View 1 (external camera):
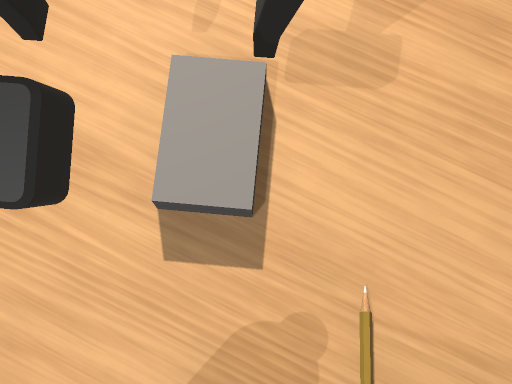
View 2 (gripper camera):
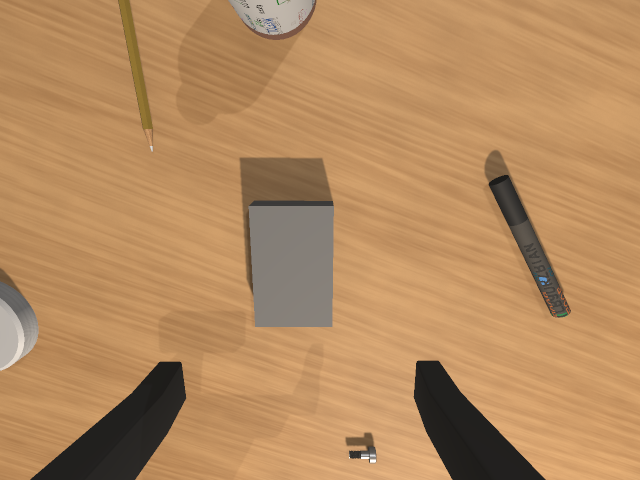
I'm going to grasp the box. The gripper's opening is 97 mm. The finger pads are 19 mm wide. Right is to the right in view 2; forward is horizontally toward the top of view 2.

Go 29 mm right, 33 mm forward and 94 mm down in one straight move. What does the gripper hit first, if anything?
Nothing
